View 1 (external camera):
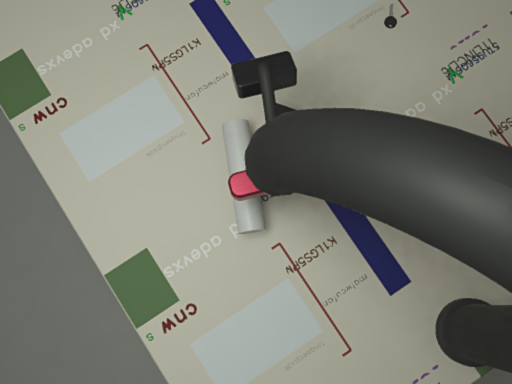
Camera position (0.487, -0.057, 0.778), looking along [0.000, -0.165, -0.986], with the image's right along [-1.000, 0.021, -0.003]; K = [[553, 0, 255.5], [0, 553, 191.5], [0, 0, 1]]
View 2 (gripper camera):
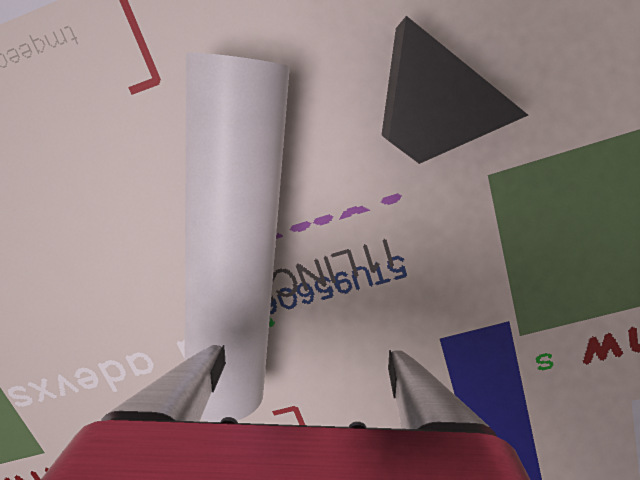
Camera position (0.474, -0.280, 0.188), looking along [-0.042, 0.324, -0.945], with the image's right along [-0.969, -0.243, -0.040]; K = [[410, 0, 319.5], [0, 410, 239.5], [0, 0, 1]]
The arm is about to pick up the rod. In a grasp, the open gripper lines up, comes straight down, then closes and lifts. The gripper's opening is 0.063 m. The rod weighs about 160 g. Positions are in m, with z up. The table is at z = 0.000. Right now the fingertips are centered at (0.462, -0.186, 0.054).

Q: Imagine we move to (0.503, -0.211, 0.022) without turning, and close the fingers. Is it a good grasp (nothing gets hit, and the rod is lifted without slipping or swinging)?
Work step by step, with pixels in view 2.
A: Open fingertips: (162, 242) and (306, 245)
Their height above the table: 0.022 m
Way in: clear.
The fingers overlap it by 0.017 m from their tips.
Width at the pads: 0.039 m
Once gripped, the pads press on it about 10° from head-on.
Weight: about 160 g
Center of mass: (230, 250), 0.005 m horizontally from the middle of where it's gripped
The pads can hold that.
Answer: Yes
